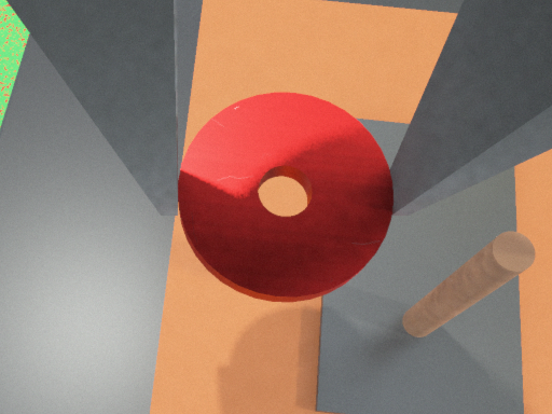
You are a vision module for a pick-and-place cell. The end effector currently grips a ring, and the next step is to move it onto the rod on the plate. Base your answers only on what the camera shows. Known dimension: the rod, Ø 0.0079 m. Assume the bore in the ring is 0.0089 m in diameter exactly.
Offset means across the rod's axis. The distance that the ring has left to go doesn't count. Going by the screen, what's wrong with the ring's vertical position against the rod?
It's high
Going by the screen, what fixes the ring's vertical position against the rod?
Bring it lower
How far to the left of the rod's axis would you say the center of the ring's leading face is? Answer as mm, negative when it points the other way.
44.6
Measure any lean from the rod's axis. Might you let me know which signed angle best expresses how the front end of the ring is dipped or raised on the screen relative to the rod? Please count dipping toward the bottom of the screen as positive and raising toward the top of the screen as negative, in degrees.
-5°
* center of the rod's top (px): (513, 251)
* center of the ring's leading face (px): (281, 200)
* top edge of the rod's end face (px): (510, 231)
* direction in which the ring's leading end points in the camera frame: [0.03, 0.26, 0.97]
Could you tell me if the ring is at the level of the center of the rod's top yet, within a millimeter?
no
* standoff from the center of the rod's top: 12.1 mm
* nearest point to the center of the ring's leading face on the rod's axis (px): (543, 228)
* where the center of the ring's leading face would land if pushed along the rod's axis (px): (273, 224)
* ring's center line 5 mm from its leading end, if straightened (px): (285, 189)
